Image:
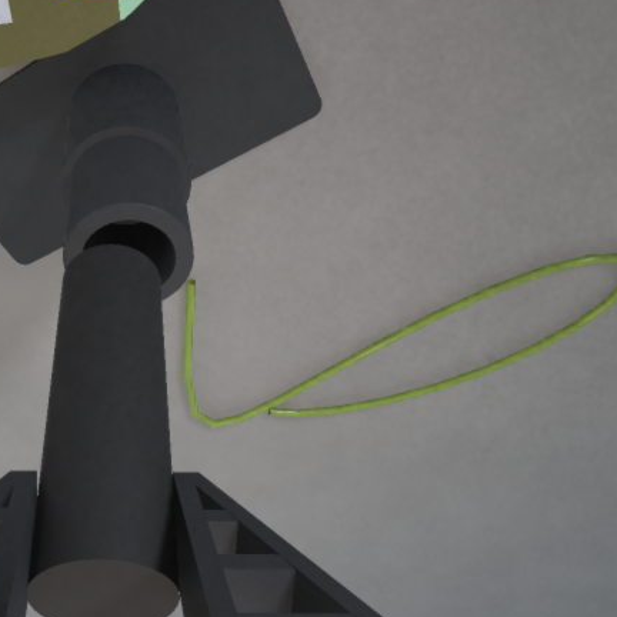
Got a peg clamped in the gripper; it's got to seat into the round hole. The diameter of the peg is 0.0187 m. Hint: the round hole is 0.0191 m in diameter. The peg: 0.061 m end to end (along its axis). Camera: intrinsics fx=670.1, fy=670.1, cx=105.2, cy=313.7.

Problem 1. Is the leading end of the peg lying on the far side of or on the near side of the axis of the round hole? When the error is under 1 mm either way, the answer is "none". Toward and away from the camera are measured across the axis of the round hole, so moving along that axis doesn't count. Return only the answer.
none
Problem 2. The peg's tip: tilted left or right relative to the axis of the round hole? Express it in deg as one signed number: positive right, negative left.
+1
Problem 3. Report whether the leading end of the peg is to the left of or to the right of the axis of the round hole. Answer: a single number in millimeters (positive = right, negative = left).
-3
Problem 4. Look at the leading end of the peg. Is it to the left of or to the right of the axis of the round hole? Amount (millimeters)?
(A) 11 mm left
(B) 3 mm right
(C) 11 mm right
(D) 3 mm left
D
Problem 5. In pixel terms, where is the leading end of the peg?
x=111, y=284
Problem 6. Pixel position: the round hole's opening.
x=128, y=260
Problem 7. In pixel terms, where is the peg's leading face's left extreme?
x=62, y=284
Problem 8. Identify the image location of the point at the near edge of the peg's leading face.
x=110, y=244
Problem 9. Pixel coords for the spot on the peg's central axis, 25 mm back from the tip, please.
x=108, y=381
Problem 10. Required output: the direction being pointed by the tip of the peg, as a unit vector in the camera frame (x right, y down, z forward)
[0.02, -0.66, 0.75]
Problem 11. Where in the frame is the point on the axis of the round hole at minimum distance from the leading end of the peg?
x=129, y=285
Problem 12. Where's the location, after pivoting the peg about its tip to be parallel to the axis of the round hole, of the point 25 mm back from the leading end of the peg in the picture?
x=111, y=380
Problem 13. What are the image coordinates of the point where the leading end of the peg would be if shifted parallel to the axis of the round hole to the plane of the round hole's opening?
x=111, y=259
